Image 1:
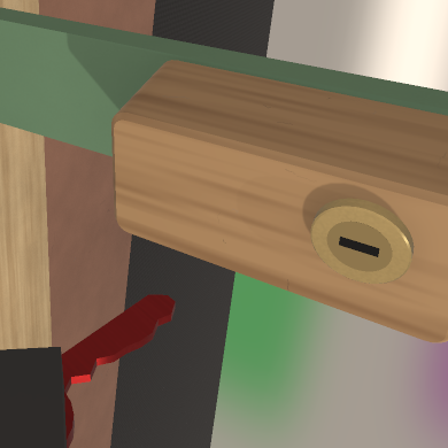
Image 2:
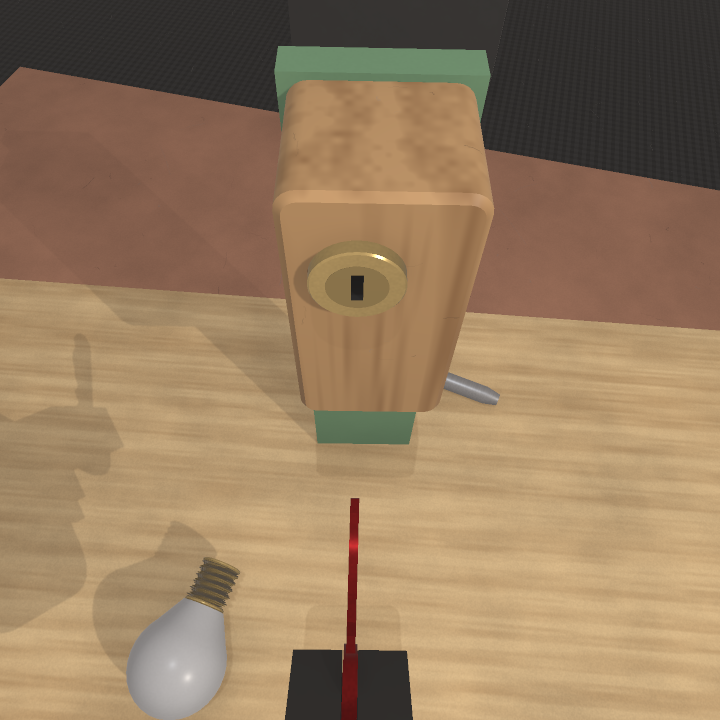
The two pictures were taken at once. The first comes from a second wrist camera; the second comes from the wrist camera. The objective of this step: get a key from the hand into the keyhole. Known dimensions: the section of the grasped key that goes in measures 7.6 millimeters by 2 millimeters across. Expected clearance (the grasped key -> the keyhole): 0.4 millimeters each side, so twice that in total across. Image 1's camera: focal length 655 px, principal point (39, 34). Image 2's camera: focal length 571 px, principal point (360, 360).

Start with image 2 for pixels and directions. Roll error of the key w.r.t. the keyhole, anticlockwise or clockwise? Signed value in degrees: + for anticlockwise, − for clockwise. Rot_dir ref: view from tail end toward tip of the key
0

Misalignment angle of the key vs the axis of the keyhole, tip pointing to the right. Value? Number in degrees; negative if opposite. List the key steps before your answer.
Tip at (354, 498)
30 mm back along its center line: (350, 643)
If it were straight, that would be at (352, 648)
The difference has a component of 2.2 px to the left
At about 4.9 px/mm, that's 2.2 / 4.9 = 0.4 mm
Its tail end leans asin(0.4 / 30) = 1° that way, so its tip points to the right
Answer: 1

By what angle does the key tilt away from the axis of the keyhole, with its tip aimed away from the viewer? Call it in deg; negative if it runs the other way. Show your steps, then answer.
If it were straight, the key would be seen about 72° from end-on
It's seen about 92° from end-on
Its tail end leans 92 - 72 = 20° away from the viewer, so its tip points toward the viewer
Answer: -20

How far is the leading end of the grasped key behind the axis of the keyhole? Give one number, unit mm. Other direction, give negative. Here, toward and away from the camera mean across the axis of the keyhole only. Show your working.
Image 2: tip at (354, 498), keyhole at (357, 288)
Image 1: tip at (171, 301), keyhole at (358, 246)
Let g be the gap along the axis, d the offset away from image 2's camera, and s the offset to the right in image 2
s ≈ 0.1 mm
In image 2 it looks 46.5 mm out along the axis: 0.78 g + 0.63 d = 46.5
In image 1 it looks -30.7 mm across the axis (right is positive): -1.0 d + 0.08 s = -30.7
Solving: g = 34.8 mm, d = 30.7 mm
Answer: 30.7
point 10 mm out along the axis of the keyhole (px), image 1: (350, 275)
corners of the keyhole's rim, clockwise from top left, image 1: (339, 236), (379, 248), (378, 257), (338, 244)
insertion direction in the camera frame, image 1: [0.54, -0.39, 0.74]
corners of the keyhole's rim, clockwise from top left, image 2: (350, 275), (363, 275), (363, 300), (350, 300)
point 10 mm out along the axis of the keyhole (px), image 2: (356, 327)
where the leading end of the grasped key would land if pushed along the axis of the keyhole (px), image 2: (356, 364)
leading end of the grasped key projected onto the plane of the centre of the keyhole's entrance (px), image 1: (225, 205)
